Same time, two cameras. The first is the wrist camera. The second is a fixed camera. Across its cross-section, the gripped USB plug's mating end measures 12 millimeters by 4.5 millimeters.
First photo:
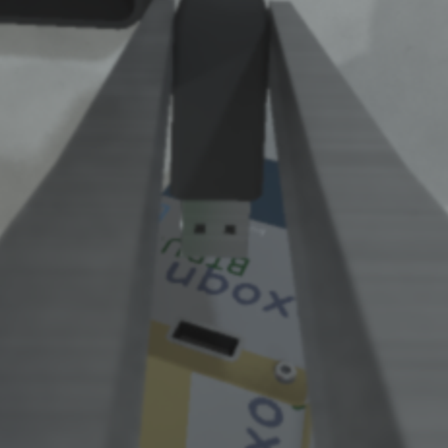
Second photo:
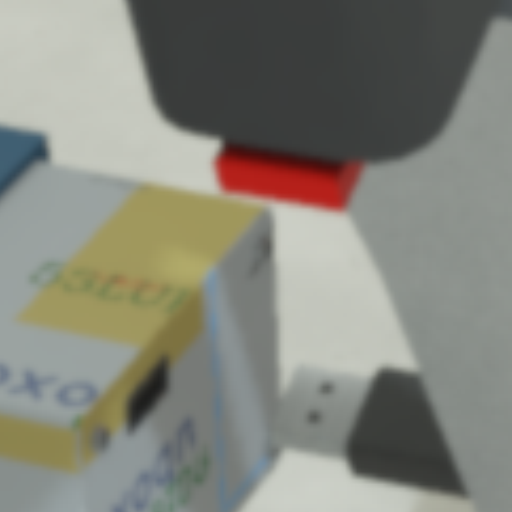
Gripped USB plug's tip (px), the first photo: (213, 250)
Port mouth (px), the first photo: (205, 338)
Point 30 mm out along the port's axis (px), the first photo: (217, 197)
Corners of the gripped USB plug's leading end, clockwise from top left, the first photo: (180, 241), (246, 242), (247, 258), (179, 257)
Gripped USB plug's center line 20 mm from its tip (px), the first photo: (217, 147)
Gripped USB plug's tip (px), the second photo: (284, 405)
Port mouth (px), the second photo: (147, 394)
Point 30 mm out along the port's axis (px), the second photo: (339, 435)
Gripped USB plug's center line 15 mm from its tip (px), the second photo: (384, 424)
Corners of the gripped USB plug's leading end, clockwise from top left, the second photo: (296, 362), (301, 382), (273, 448), (267, 428)
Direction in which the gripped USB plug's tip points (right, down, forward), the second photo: [-0.93, -0.17, 0.32]
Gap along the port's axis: 22.4 mm
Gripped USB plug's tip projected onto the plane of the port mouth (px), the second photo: (141, 374)
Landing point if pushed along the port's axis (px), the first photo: (205, 356)
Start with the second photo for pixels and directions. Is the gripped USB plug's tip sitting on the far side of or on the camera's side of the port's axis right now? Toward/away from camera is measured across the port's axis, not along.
Camera's side
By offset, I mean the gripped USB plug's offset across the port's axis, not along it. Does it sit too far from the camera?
No.
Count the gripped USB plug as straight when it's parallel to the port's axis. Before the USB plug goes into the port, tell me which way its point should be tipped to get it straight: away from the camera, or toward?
Away
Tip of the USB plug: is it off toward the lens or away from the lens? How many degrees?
Toward the lens, 2°
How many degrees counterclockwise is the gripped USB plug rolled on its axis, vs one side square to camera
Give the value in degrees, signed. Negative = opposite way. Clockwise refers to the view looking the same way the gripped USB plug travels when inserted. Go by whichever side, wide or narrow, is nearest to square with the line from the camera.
-35
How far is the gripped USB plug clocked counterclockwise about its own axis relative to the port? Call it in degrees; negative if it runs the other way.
20
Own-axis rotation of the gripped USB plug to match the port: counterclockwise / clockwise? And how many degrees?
20° clockwise
